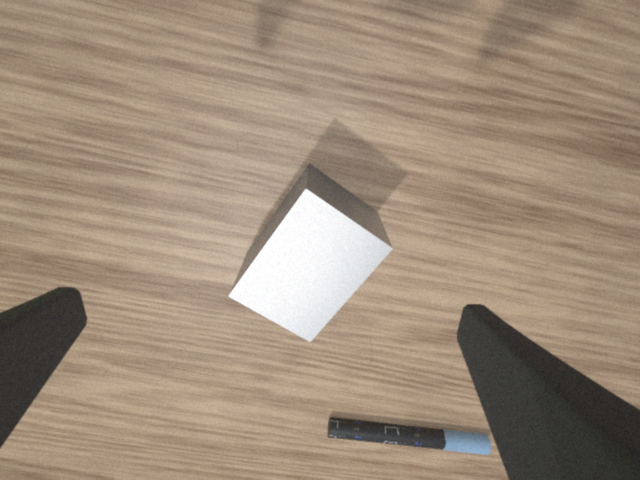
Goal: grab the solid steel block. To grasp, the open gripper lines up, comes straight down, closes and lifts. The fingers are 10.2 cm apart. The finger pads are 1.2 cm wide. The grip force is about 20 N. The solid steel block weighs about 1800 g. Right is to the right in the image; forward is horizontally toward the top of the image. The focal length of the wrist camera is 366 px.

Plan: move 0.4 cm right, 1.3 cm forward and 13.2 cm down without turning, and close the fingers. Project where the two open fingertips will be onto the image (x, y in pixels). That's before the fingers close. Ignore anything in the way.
(218, 156) and (392, 164)

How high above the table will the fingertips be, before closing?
1.3 cm

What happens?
It slips out of the fingers as they lift.

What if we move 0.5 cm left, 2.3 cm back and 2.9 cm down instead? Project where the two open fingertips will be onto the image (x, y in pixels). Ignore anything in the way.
(133, 312) and (409, 324)

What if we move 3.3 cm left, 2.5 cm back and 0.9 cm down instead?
(18, 353) and (336, 365)

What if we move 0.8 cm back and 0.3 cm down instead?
(98, 322) and (451, 336)

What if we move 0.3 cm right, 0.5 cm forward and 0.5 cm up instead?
(80, 299) and (481, 315)

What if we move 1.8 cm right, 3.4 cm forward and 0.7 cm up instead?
(105, 190) and (575, 212)
